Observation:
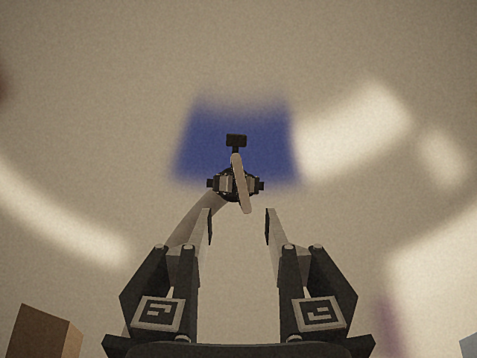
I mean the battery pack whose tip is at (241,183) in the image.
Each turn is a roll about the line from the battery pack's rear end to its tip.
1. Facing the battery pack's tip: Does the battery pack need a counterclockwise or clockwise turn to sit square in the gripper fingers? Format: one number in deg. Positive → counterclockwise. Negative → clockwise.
-15.3
